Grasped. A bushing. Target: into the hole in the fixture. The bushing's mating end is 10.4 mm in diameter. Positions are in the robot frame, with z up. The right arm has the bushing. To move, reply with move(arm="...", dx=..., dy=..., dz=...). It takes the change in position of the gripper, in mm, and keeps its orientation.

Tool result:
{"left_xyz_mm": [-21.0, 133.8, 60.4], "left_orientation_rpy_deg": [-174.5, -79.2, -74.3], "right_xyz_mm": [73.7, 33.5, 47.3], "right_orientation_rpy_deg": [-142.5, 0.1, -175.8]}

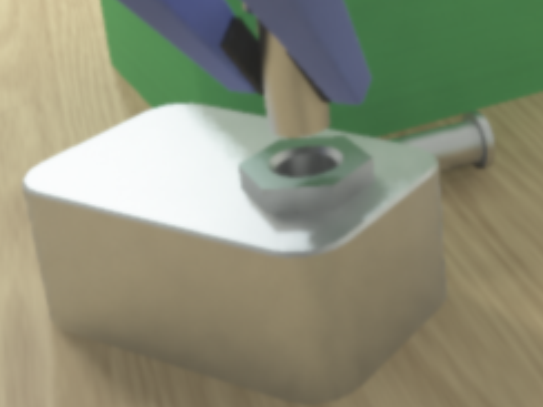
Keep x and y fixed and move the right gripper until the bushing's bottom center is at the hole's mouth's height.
move(arm="right", dx=0.0, dy=0.0, dz=-7.2)
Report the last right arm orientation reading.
[-142.5, 0.1, -175.8]
